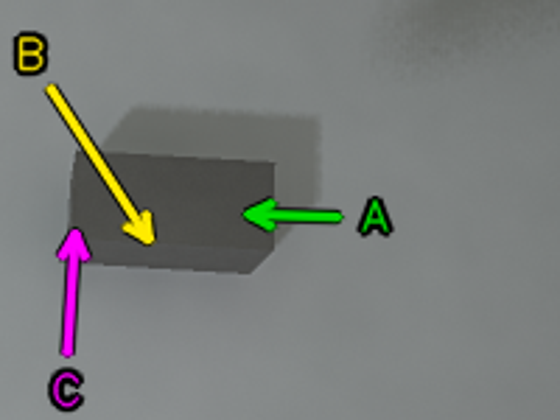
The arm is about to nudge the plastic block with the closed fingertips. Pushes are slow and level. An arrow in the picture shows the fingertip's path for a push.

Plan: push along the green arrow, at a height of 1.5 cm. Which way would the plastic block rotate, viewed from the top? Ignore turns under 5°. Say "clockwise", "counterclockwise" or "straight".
straight
